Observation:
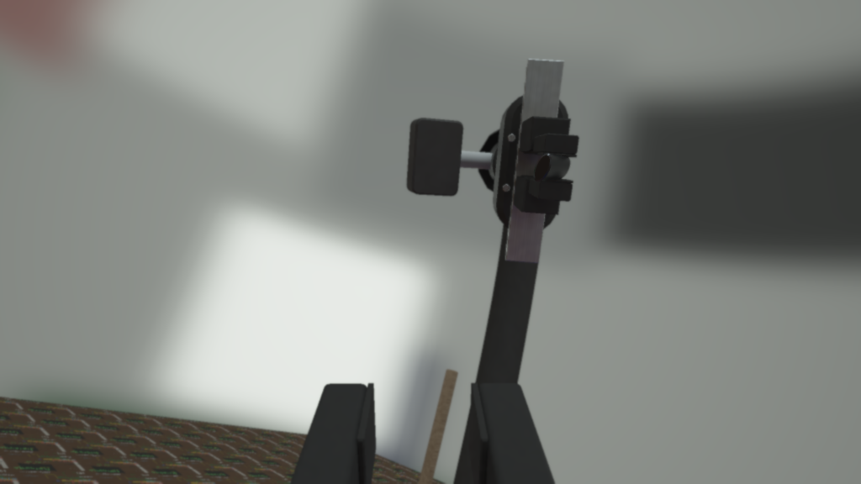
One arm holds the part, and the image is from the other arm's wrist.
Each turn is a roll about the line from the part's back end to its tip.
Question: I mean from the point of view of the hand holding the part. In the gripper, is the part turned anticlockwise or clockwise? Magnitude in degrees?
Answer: anticlockwise, 17°
